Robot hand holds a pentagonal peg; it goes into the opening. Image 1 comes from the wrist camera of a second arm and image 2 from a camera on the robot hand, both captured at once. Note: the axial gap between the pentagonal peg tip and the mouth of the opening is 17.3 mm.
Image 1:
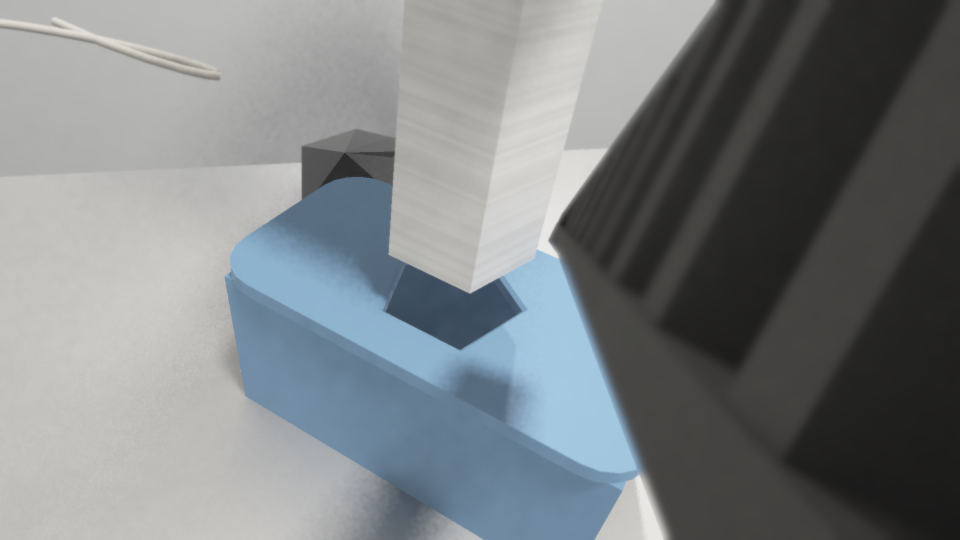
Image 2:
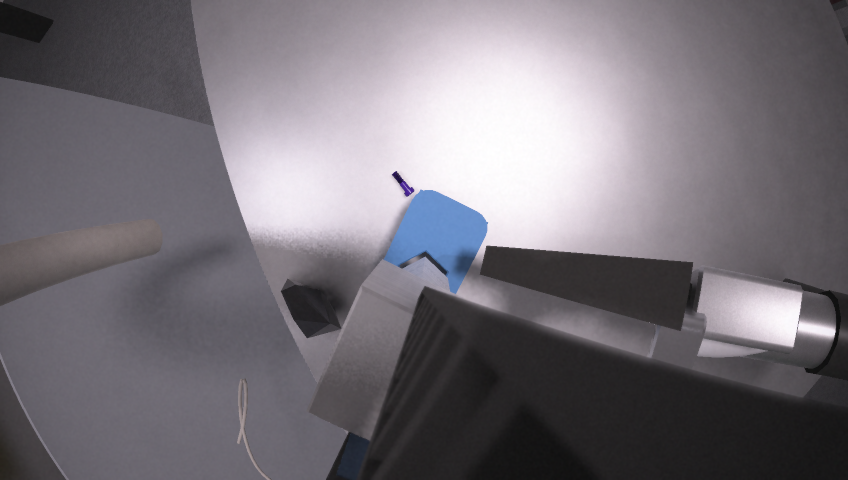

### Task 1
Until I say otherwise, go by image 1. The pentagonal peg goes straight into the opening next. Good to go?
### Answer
Yes. It's lined up and straight, so guide it straight in.
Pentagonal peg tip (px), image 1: (460, 241)
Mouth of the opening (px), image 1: (452, 292)
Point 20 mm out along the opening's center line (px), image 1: (461, 232)
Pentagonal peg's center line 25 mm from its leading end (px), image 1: (474, 151)
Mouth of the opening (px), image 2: (422, 276)
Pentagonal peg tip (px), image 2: (421, 282)
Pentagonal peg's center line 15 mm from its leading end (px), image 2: (420, 288)
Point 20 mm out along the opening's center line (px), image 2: (421, 283)
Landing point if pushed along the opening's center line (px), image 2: (422, 276)
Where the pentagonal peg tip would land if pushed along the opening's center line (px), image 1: (452, 292)
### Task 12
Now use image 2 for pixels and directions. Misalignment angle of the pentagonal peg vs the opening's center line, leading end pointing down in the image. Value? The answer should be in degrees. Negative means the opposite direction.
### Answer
0
